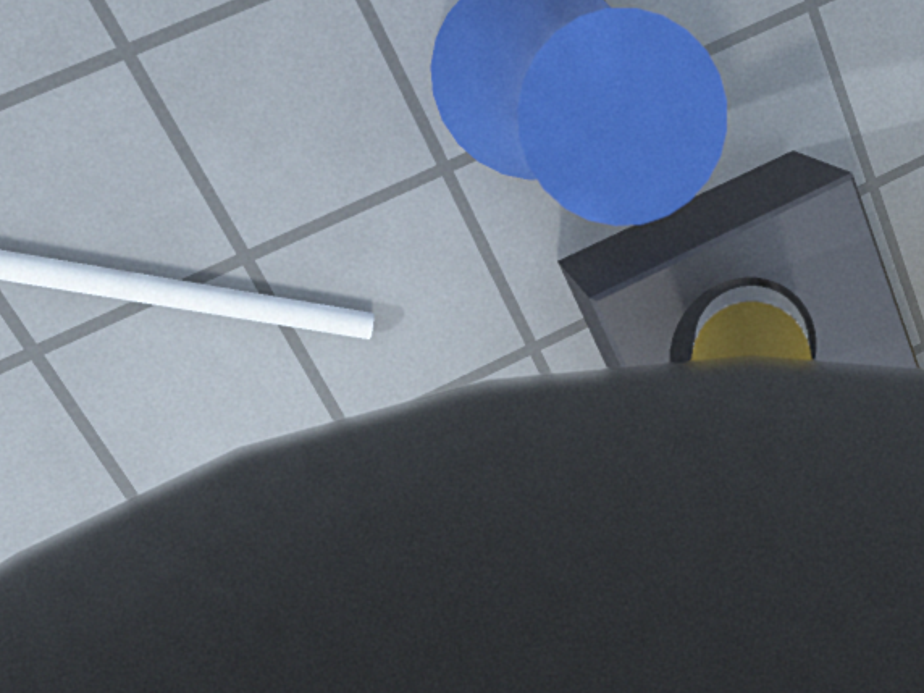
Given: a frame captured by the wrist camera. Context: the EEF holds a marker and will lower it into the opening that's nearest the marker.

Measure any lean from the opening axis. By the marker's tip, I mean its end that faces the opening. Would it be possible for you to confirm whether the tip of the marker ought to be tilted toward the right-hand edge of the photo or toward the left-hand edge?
It ought to be tilted toward the left-hand edge.
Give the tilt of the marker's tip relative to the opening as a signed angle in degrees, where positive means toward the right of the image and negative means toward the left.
+19°
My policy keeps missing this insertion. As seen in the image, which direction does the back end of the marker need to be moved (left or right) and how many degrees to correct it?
Right, 19 degrees
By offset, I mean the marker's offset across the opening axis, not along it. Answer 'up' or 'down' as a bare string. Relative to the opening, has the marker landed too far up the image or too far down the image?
up
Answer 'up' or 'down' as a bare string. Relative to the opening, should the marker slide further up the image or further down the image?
down
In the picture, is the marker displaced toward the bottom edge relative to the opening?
No
